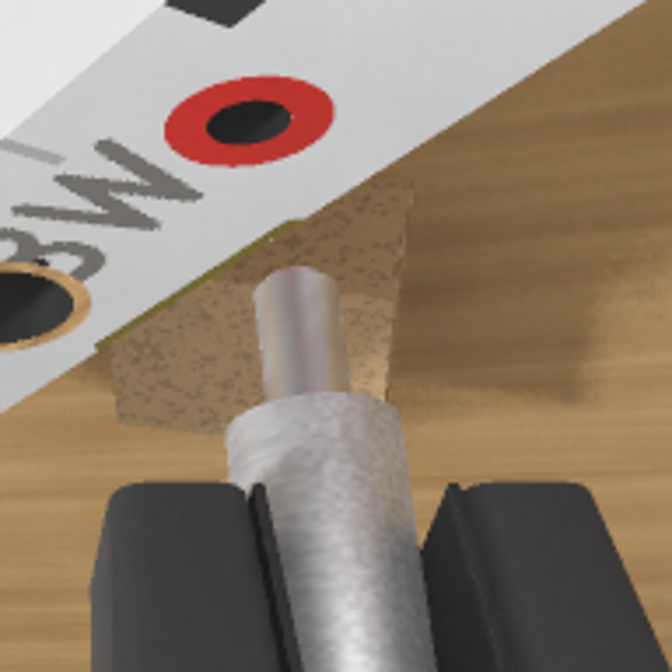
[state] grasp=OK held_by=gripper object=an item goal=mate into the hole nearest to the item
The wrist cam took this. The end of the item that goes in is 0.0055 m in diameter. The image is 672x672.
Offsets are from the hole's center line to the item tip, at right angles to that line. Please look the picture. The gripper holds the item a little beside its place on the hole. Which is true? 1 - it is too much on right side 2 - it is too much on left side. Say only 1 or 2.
1
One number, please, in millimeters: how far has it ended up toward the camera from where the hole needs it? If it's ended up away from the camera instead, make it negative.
+3 mm
